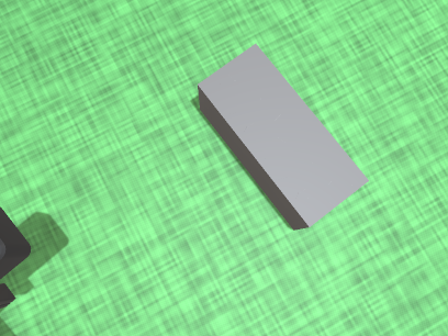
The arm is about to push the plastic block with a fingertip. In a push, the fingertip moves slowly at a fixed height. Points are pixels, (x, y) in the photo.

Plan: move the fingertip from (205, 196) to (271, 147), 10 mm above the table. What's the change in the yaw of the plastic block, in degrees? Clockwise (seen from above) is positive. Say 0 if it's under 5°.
0

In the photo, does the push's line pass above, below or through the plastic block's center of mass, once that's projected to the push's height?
Through it

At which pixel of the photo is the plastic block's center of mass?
(275, 141)

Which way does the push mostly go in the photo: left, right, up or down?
right
